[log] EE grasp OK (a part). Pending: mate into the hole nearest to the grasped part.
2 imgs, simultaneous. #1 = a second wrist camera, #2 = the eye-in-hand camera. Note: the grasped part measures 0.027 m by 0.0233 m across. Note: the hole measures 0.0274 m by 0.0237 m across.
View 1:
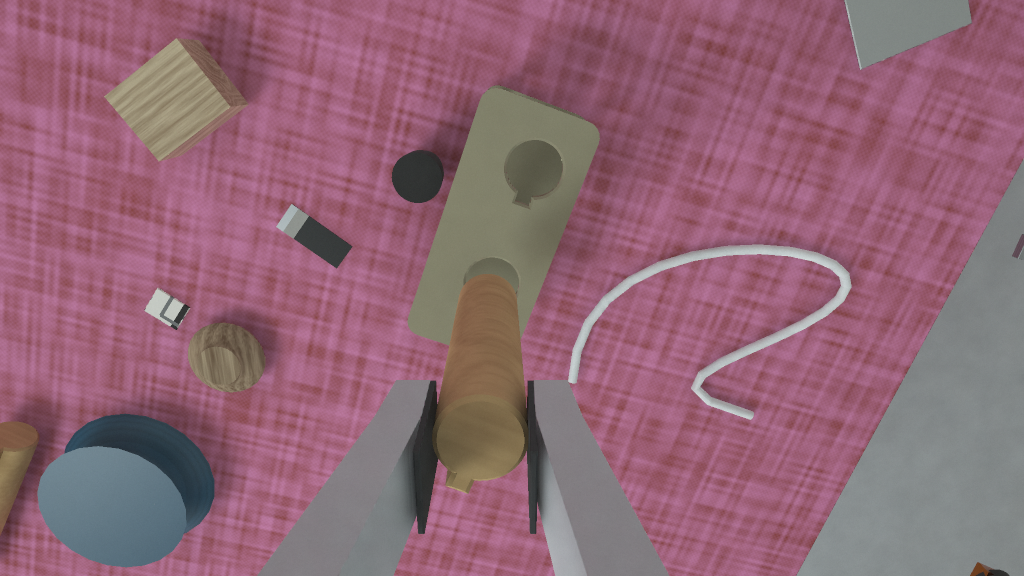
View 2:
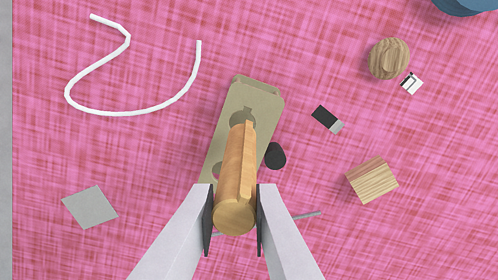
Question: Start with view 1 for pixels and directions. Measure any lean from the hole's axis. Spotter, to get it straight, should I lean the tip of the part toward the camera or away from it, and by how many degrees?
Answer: Toward the camera, 2.4°

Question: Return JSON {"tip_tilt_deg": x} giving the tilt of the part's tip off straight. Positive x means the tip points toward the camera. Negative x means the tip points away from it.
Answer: {"tip_tilt_deg": -2.4}

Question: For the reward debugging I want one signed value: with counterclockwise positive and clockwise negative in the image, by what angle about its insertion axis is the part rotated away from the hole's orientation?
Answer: -3.5°

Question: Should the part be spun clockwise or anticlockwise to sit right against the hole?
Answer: anticlockwise

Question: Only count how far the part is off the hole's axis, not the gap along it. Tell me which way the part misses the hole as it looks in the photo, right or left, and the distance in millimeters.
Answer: Left, 1 millimeter

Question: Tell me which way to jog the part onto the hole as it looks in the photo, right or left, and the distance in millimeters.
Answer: Right, 1 millimeter

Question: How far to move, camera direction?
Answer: 2 mm away from the camera.

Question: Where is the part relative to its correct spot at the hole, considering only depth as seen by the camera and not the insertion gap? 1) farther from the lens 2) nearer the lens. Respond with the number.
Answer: 2
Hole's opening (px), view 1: (492, 283)
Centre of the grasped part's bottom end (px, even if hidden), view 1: (487, 300)
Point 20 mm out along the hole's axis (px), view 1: (491, 299)
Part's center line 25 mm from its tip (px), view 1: (486, 322)
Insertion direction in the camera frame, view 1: [-0.01, -0.33, 0.94]
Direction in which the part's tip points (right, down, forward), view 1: [-0.02, -0.29, 0.96]
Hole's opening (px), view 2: (241, 123)
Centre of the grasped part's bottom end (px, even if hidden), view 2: (242, 136)
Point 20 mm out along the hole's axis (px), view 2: (241, 131)
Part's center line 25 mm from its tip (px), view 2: (240, 148)
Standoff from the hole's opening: 27 mm
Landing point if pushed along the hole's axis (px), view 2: (243, 125)
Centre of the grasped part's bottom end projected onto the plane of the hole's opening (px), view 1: (489, 279)

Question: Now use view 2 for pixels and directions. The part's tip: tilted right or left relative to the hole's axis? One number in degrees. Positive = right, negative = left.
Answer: 0.6
